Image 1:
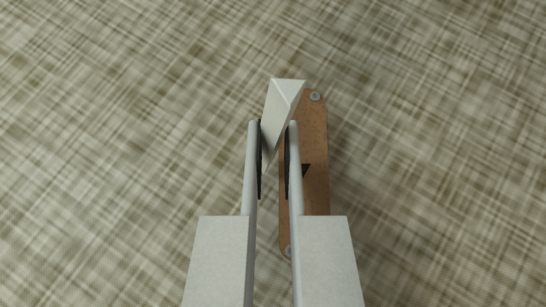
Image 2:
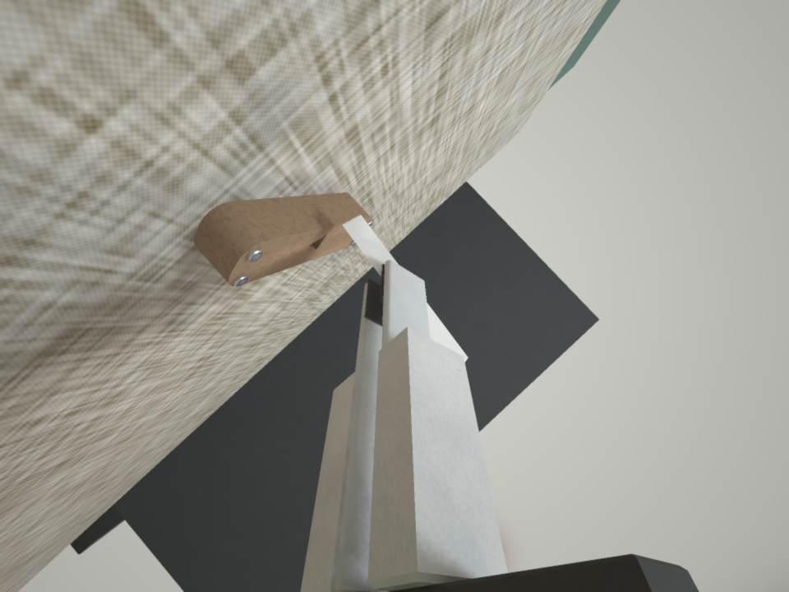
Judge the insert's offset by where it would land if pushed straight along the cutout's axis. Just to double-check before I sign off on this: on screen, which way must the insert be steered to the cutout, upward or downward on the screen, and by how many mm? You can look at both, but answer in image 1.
Downward, 2 mm
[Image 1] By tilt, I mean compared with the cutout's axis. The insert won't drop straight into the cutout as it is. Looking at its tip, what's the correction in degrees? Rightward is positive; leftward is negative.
+7°
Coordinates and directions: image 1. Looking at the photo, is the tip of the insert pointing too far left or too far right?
It's pointing too far left.
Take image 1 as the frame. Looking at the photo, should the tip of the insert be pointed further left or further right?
It should be pointed further right.
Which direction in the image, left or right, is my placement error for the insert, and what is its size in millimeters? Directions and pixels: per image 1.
Left, 19 mm
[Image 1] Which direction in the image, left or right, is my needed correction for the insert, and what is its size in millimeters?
Right, 19 mm
